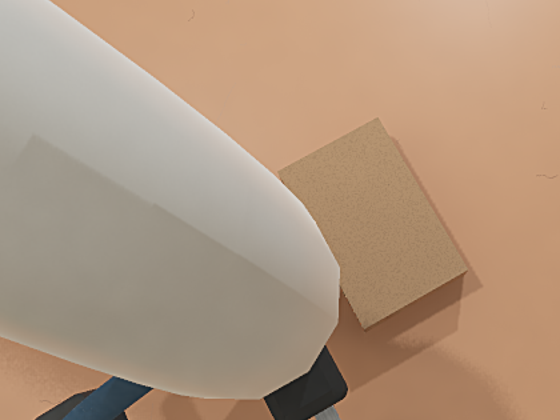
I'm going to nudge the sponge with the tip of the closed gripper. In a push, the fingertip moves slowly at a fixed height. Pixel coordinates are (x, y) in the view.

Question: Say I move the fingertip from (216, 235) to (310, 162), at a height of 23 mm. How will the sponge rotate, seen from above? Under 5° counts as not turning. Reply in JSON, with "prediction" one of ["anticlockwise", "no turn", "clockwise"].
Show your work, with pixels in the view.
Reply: In the view, it goes mostly right.
The center of mass is at (371, 224).
The push's line passes above the center of mass.
Pushing right, above the center of mass, turns it clockwise.
Answer: {"prediction": "clockwise"}
